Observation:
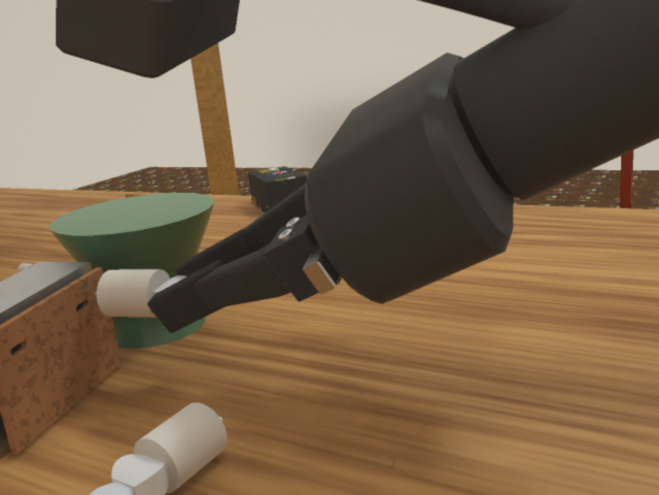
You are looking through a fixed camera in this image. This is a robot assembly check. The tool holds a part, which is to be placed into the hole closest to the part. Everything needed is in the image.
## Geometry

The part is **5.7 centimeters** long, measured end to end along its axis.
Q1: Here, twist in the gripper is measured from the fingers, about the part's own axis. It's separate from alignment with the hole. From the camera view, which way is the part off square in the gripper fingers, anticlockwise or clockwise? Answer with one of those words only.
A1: clockwise

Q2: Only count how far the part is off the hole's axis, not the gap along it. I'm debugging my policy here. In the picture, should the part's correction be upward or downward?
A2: Downward

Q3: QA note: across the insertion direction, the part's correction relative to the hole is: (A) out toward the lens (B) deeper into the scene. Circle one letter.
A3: A
